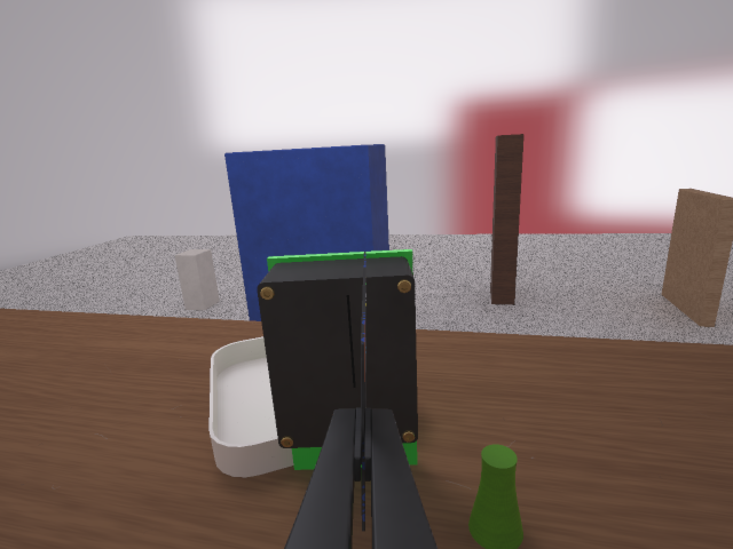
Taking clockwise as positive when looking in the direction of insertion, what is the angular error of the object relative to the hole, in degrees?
3°
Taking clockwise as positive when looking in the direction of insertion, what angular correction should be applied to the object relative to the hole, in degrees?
-3°
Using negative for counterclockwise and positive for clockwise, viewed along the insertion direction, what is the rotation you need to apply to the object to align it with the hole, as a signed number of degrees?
-3°
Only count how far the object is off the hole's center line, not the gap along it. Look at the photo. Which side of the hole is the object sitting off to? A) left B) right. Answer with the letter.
B
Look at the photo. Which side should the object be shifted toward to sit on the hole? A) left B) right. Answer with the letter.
A
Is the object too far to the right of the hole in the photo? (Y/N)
Y
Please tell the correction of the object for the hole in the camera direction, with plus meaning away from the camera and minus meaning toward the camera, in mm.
+31 mm
